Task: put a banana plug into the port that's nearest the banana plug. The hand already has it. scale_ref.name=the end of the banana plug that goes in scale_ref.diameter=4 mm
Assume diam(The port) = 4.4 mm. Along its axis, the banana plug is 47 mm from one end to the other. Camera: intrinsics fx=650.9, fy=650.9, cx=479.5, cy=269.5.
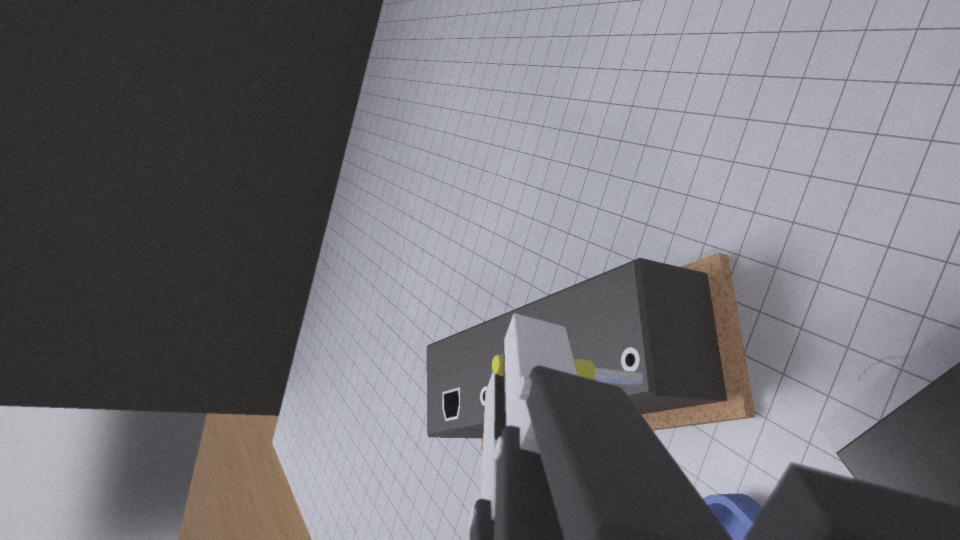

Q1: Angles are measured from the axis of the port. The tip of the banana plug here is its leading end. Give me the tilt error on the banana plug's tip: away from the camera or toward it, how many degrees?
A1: Toward the camera, 11°

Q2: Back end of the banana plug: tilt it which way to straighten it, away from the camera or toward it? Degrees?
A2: Toward the camera, 11°

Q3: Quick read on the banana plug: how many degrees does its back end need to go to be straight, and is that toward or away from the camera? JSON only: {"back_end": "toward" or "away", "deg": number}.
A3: {"back_end": "toward", "deg": 11}

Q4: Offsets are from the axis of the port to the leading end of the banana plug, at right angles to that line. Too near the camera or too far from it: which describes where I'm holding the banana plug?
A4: Too near the camera.

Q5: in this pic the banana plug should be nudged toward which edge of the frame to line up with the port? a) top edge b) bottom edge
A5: a

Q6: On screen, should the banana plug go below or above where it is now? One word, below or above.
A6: above

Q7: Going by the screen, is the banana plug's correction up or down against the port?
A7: The correction is up on the screen.
